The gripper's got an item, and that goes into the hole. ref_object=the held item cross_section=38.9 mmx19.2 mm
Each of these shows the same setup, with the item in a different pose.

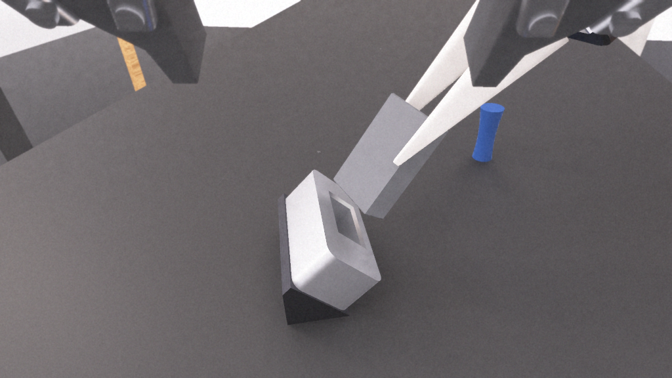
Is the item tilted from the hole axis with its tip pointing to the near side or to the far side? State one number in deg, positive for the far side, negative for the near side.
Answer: -3

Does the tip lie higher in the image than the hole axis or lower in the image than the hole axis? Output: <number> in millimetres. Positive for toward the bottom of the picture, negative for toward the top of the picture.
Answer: -4.5

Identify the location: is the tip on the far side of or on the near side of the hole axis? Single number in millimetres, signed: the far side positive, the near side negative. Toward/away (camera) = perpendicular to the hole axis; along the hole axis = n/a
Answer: 3.6
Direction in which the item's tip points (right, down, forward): [-0.55, 0.79, 0.27]
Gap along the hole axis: 13.5 mm

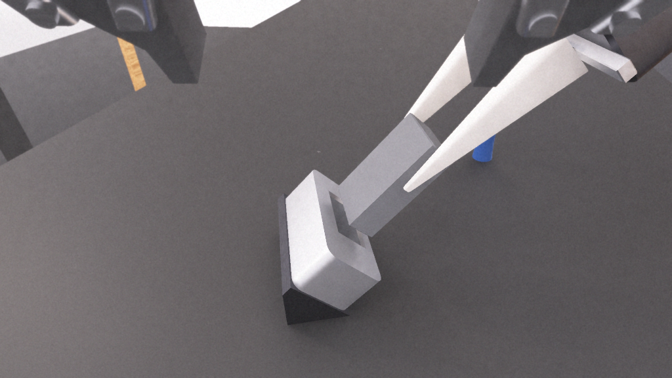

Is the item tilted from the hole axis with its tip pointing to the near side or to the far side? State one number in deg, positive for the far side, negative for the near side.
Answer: 2

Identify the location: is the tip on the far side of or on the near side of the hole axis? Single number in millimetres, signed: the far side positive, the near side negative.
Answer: -3.3
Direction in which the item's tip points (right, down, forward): [-0.65, 0.67, 0.37]
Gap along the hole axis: 8.1 mm

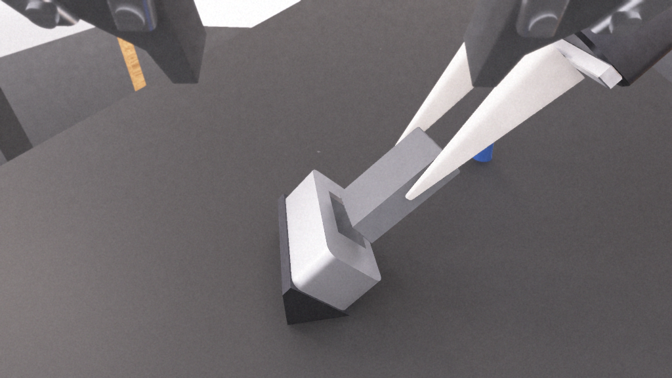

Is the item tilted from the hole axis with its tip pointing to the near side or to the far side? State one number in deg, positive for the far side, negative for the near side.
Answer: -8

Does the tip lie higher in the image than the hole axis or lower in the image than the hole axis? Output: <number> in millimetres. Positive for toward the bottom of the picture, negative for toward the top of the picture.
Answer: 3.1

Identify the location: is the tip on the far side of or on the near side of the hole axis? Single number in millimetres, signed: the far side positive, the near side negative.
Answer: -4.0
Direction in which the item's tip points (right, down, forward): [-0.74, 0.64, 0.20]
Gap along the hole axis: 5.8 mm

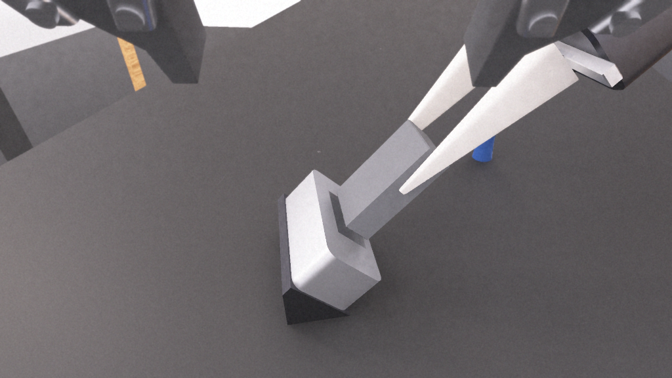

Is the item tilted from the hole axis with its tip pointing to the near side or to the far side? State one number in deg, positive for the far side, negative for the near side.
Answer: 0

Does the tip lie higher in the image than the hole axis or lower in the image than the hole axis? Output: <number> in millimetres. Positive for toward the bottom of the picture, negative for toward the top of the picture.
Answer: 0.0

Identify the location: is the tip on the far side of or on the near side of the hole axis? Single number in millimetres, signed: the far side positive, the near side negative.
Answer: 0.0
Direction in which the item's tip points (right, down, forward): [-0.67, 0.66, 0.34]
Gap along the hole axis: 4.0 mm

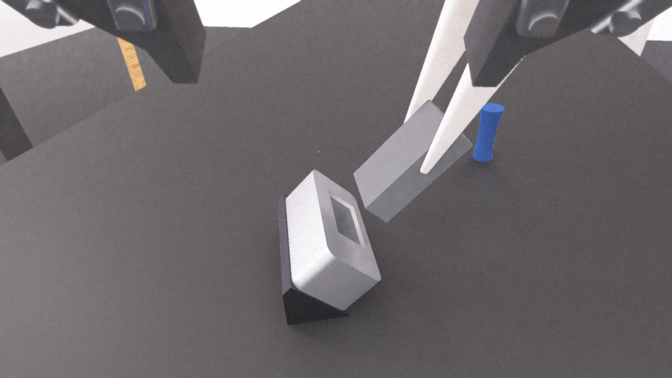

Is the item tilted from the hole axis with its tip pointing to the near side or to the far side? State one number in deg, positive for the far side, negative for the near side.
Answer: 0

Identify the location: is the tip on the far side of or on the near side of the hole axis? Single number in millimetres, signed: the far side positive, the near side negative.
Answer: 0.5
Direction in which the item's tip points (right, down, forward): [-0.67, 0.66, 0.34]
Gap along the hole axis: 21.0 mm

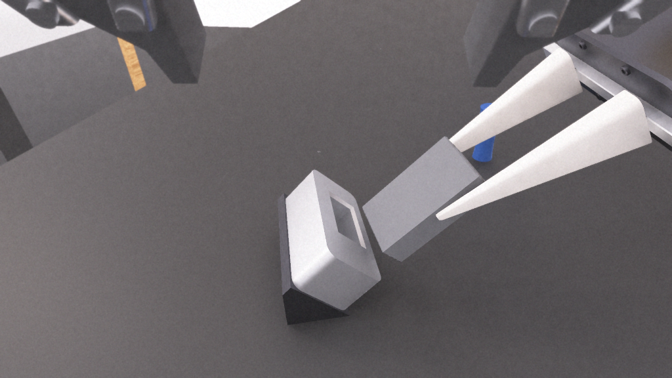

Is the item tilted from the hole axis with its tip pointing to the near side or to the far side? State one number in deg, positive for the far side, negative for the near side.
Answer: -2

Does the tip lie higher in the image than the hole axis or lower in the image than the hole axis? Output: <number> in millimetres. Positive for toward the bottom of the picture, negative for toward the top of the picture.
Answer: 22.2

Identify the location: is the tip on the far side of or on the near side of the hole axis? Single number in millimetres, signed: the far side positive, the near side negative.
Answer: -6.7
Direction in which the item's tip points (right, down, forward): [-0.70, 0.64, 0.31]
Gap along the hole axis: 12.5 mm

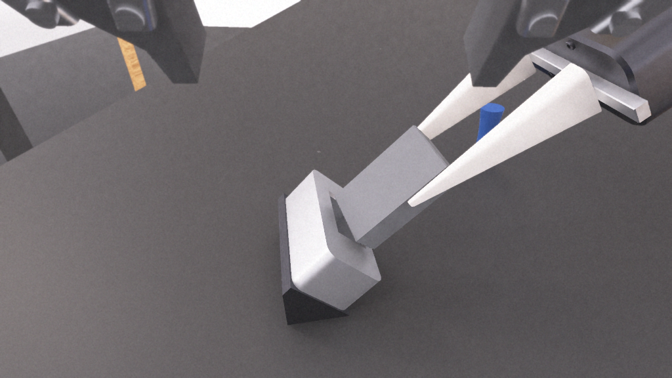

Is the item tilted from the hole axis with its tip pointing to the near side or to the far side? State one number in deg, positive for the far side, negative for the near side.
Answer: -2

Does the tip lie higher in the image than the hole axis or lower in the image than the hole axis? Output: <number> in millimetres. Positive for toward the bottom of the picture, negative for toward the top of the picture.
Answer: 4.9

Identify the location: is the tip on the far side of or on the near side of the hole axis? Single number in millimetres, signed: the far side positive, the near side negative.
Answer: -7.3
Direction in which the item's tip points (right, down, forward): [-0.70, 0.64, 0.31]
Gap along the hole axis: 4.3 mm

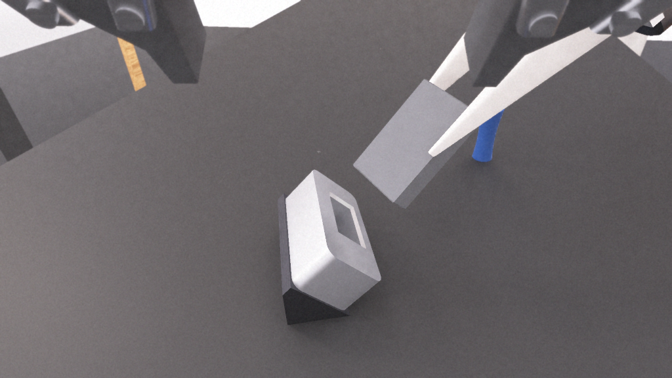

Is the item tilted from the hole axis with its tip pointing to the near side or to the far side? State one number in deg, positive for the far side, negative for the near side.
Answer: -10

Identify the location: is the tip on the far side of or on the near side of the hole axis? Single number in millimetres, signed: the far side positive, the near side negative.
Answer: -3.2
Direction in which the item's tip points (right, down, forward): [-0.63, 0.76, 0.16]
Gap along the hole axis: 31.6 mm
